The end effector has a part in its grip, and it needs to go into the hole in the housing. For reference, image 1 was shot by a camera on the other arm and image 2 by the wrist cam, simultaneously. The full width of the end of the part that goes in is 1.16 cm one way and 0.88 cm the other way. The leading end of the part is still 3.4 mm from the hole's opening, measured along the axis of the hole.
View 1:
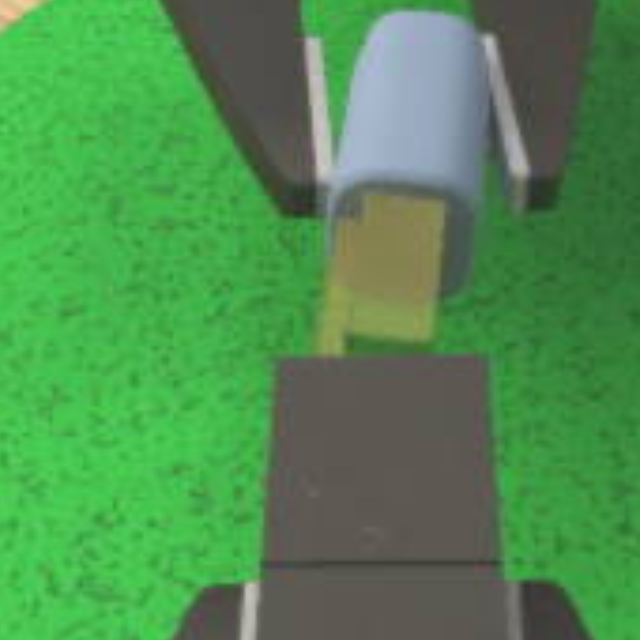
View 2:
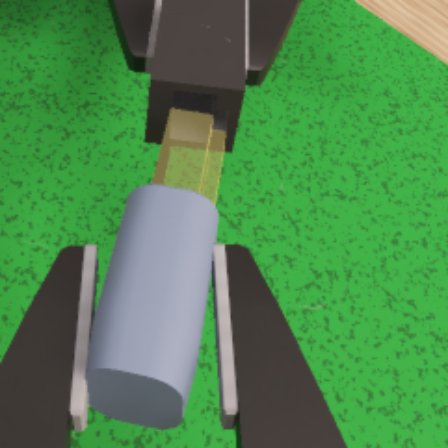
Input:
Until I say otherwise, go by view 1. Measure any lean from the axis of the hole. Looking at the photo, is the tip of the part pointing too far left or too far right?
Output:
It's pointing too far left.

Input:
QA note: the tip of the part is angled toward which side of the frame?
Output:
Left

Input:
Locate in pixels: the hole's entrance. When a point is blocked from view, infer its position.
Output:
(382, 423)

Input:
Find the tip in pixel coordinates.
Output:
(382, 387)

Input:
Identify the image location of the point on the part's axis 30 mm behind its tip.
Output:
(416, 127)

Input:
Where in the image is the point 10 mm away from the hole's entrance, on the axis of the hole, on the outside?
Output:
(382, 318)

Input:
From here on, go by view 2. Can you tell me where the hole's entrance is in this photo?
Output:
(192, 117)

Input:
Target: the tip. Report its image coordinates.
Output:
(190, 134)

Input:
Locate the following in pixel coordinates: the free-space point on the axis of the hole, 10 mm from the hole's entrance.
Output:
(188, 169)

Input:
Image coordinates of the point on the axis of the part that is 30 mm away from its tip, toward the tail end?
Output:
(150, 324)

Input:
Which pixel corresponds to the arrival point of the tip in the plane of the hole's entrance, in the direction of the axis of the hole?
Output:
(192, 118)

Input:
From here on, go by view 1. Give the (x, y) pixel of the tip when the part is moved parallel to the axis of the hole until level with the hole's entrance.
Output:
(382, 424)
